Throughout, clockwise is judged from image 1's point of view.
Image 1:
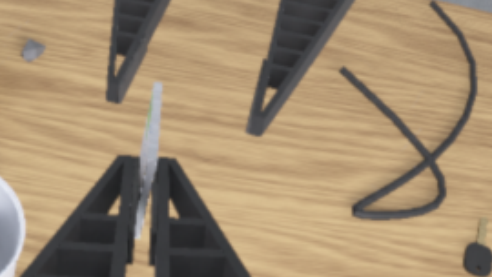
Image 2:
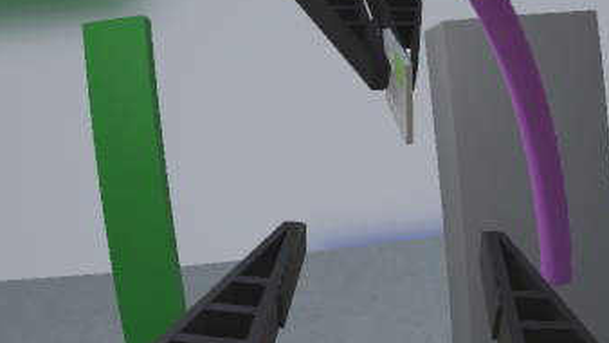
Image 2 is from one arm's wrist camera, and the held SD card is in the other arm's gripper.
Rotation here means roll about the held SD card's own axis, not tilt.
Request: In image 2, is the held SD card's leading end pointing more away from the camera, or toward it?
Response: toward
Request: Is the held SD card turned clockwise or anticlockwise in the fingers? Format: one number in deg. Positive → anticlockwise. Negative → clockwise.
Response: -7
